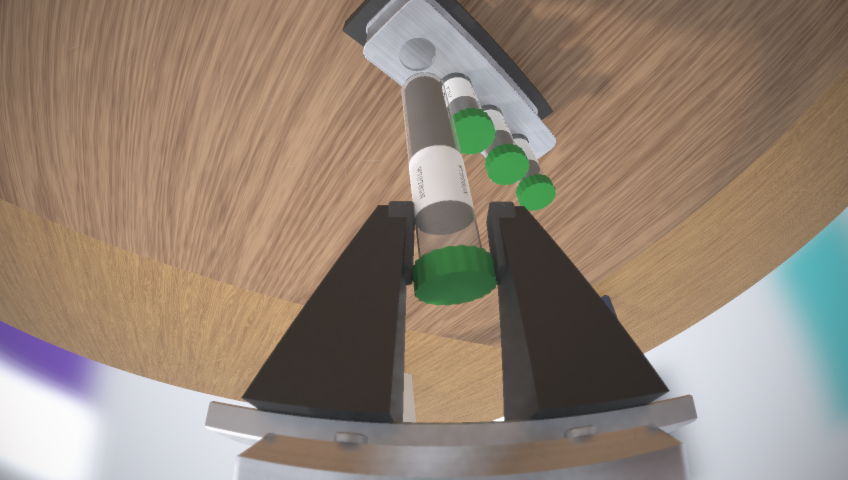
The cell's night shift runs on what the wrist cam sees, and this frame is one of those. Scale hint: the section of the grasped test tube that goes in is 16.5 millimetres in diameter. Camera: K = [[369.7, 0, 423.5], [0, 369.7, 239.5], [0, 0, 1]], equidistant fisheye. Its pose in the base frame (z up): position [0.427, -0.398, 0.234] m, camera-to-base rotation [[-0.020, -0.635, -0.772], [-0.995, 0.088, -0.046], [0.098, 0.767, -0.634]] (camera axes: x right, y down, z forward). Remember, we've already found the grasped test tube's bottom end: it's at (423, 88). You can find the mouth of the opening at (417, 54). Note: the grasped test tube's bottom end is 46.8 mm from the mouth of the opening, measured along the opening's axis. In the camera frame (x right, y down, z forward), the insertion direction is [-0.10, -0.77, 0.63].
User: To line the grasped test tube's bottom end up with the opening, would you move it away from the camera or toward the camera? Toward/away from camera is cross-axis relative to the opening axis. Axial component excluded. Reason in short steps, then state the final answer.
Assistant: Tip at (423, 88), opening at (417, 54)
Gap along the axis ≈ 46.8 mm
Pushed straight in, it lands at (413, 46)
Its miss has a component of 8.7 px toward the camera
Scale that way ≈ 1.84 px/mm
Offset = 8.7 / 1.84 = 4.7 mm
=> Away
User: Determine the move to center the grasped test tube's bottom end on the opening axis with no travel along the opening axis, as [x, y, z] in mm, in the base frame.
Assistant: [-4.5, -1.9, 0.0]
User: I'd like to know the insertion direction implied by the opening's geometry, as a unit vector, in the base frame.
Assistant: [0.00, 0.00, -1.00]
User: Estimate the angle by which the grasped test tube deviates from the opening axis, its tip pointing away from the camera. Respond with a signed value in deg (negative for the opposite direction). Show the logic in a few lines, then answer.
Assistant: Tip at (423, 88)
50 mm back along its center line: (440, 189)
If it were straight, that would be at (440, 171)
The difference has a component of 18.6 px away from the camera
At about 2.63 px/mm, that's 18.6 / 2.63 = 7.1 mm
Its rear end leans asin(7.1 / 50) = 8° that way, so its tip points toward the camera
=> -8
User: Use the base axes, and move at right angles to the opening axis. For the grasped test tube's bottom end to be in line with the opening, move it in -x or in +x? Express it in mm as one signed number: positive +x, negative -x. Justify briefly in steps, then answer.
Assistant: Move right ≈ 1.1 mm, along [0.17, -0.99, 0.00]
Move away from the camera ≈ 4.7 mm, along [-0.99, -0.17, 0.00]
x: 1.1 × 0.17 + 4.7 × -0.99 = -4.5 mm
=> -4.5
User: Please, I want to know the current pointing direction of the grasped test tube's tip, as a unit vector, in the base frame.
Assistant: [0.14, 0.00, -0.99]
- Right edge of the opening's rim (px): (436, 51)
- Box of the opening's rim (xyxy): [399, 37, 436, 71]
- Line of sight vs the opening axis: 22°
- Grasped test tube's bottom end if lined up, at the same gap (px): (428, 98)
